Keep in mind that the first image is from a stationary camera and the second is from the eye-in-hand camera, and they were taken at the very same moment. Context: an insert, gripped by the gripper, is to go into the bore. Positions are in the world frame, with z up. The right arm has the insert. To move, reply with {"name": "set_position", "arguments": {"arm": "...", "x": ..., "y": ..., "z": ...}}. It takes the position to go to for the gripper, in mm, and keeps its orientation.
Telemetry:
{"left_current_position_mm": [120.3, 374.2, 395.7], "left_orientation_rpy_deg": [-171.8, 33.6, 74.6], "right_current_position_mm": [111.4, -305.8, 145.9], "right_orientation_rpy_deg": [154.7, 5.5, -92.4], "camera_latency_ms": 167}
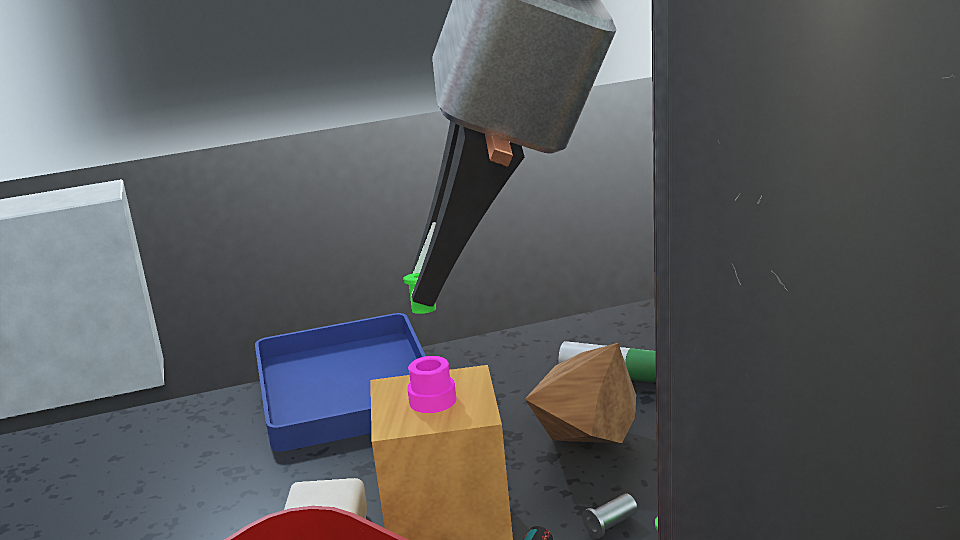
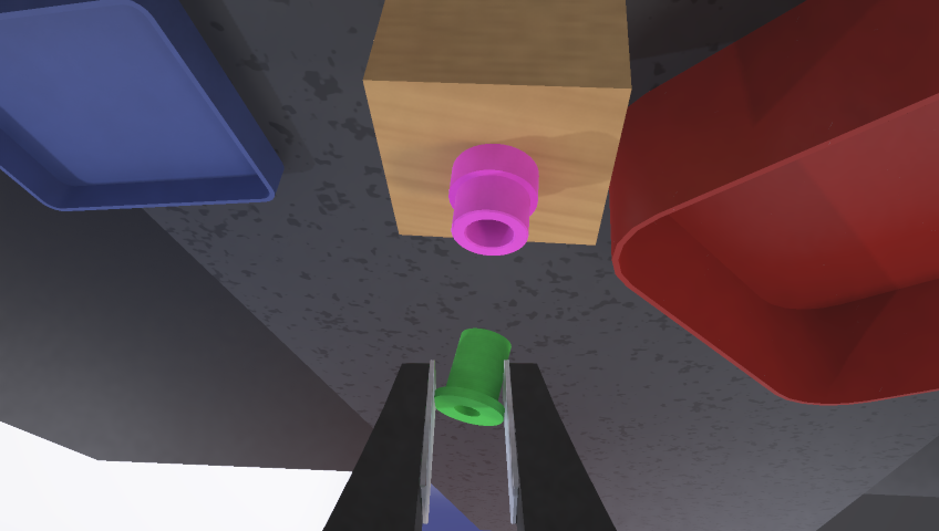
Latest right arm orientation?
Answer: [154.7, 5.5, -92.4]
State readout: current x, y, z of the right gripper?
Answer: [111.4, -305.8, 145.9]
